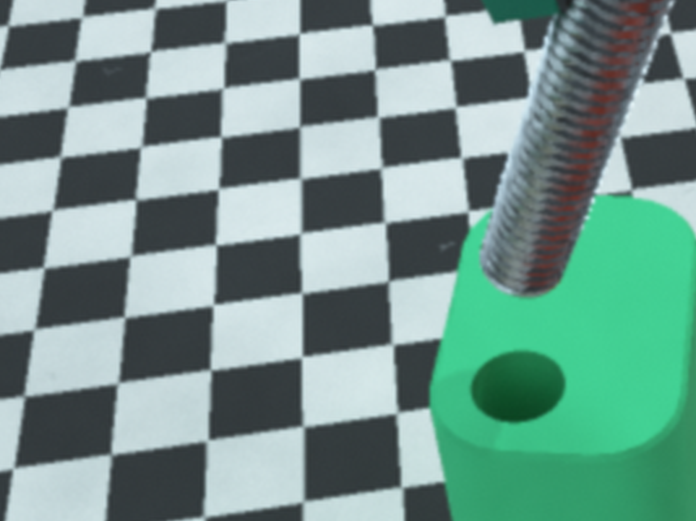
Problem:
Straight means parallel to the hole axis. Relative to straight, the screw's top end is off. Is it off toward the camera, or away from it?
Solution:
toward
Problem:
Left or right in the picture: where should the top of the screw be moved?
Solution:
Left
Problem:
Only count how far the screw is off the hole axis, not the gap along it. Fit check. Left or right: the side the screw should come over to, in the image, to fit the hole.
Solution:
Left
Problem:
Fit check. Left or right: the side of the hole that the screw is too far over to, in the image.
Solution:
Right
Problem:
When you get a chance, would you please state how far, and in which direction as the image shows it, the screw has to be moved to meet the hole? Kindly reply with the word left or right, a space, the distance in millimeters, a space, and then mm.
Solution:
left 2.7 mm
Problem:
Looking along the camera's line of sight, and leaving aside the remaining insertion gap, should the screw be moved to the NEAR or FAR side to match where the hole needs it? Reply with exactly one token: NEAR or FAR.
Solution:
NEAR
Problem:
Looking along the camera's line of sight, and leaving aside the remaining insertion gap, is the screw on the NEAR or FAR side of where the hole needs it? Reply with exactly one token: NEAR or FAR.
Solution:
FAR
